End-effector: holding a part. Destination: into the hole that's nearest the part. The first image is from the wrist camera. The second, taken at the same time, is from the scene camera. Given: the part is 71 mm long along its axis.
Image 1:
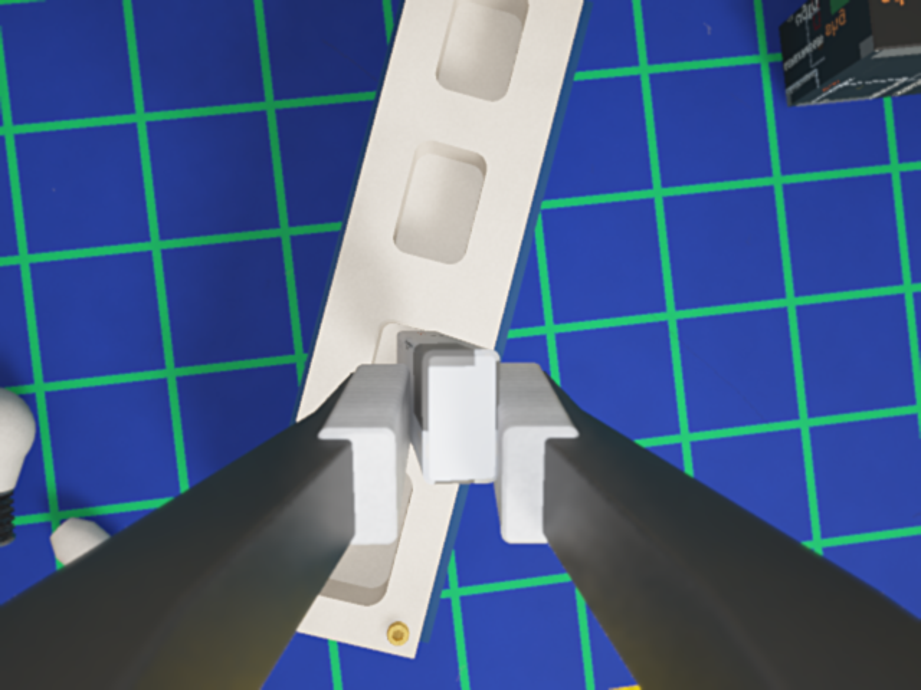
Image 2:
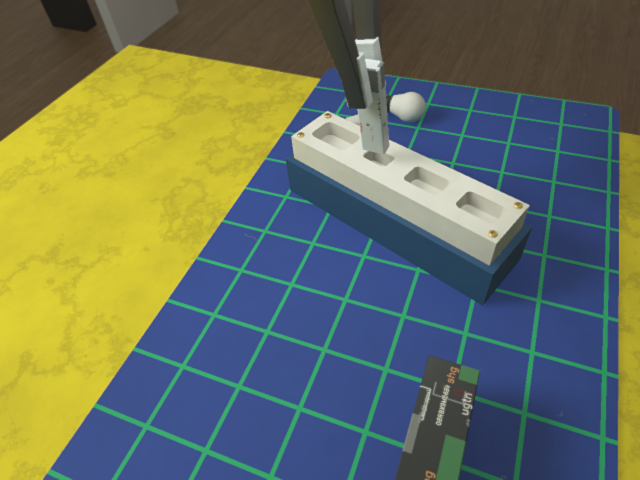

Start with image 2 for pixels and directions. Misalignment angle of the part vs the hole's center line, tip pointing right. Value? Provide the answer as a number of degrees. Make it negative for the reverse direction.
+5
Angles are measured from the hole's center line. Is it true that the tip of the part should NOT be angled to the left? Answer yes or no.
no
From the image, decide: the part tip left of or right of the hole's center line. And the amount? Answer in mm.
2.1 mm left
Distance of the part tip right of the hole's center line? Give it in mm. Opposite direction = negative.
-2.1
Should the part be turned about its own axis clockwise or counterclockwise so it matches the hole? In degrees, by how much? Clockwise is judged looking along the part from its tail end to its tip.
15° clockwise
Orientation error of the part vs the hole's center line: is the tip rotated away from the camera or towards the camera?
away
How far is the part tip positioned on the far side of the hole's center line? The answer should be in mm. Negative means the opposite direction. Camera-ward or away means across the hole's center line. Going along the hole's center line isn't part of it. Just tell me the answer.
-4.9
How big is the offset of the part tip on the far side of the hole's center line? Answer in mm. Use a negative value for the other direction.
-4.9
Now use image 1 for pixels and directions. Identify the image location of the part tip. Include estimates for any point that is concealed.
[418, 368]
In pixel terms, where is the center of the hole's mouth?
[397, 366]
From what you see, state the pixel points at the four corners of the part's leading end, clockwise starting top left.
[399, 334], [436, 333], [436, 402], [399, 403]
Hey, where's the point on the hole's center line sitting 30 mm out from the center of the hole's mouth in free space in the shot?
[391, 371]
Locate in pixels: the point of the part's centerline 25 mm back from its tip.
[428, 380]
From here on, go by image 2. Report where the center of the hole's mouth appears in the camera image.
[378, 156]
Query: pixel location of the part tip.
[376, 148]
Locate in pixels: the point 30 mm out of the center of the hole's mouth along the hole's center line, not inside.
[379, 123]
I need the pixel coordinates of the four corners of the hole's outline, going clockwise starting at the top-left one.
[361, 155], [373, 146], [395, 157], [384, 167]
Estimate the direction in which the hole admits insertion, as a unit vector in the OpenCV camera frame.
[0.07, 0.66, 0.75]
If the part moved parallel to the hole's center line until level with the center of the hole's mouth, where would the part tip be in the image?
[375, 160]
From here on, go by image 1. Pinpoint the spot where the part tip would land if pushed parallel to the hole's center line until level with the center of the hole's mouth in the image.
[418, 366]
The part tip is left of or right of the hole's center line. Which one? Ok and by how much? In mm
5.3 mm right
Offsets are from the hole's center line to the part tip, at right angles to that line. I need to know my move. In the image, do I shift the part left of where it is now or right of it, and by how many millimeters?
Left of it, 5.3 mm
